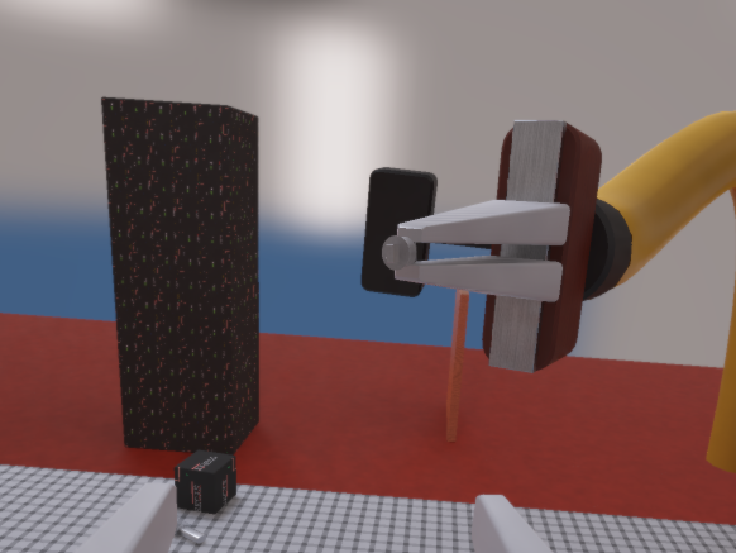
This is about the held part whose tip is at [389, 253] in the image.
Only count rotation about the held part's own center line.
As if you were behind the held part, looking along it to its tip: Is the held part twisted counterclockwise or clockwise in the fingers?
clockwise
